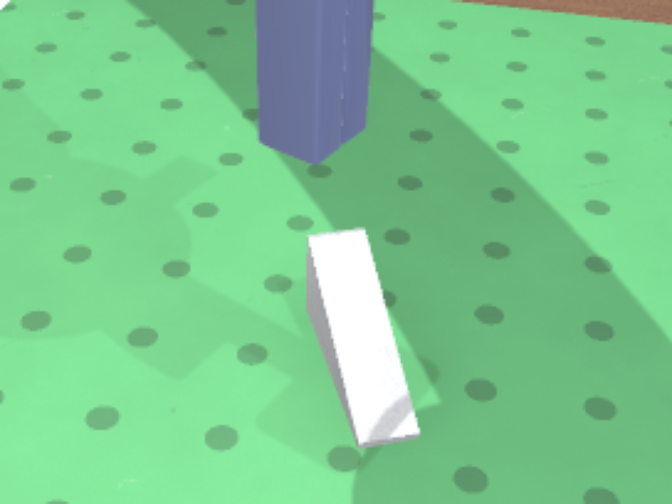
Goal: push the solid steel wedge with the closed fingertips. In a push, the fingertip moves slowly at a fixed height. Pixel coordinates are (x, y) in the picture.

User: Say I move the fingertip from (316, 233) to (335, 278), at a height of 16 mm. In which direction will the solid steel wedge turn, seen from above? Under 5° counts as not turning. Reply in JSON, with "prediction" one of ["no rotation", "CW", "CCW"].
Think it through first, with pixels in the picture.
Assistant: In the picture, it goes mostly down.
The center of mass is at (352, 325). Projected to the push's height, it's at (352, 318).
The push's line passes through the center of mass.
Pushing down, through the center of mass, slides it with almost no turn.
Answer: {"prediction": "no rotation"}
